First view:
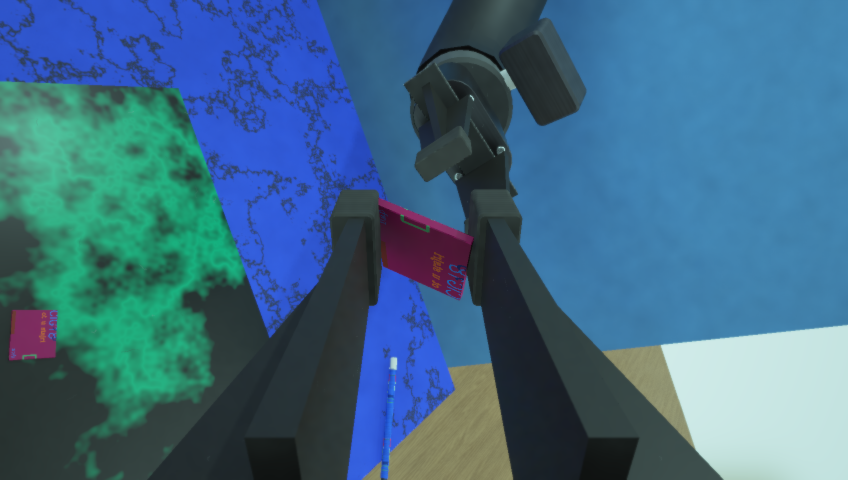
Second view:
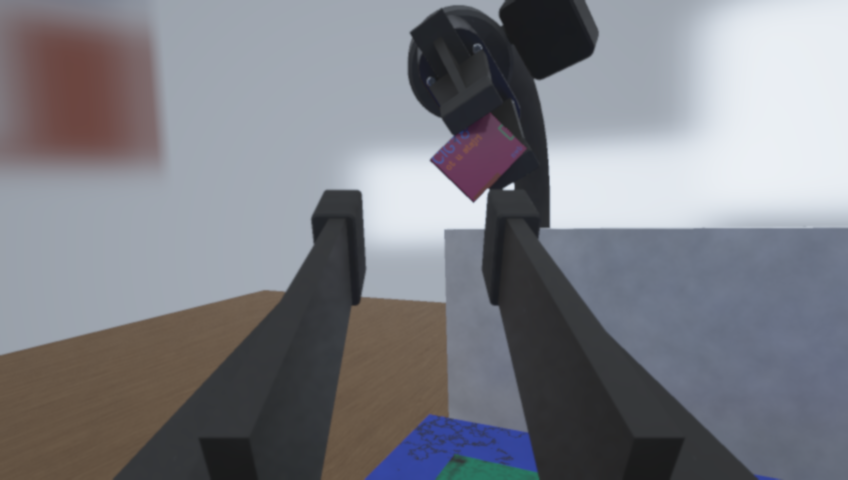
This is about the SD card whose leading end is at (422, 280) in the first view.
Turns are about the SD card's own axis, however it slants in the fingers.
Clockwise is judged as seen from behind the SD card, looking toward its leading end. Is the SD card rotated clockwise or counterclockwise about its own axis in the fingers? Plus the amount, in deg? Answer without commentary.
clockwise, 26°

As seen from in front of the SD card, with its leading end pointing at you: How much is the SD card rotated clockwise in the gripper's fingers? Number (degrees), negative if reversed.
-26

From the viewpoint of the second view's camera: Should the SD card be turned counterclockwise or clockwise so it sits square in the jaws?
clockwise

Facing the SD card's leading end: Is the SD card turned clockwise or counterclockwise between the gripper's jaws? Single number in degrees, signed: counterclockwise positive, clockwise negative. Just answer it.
26
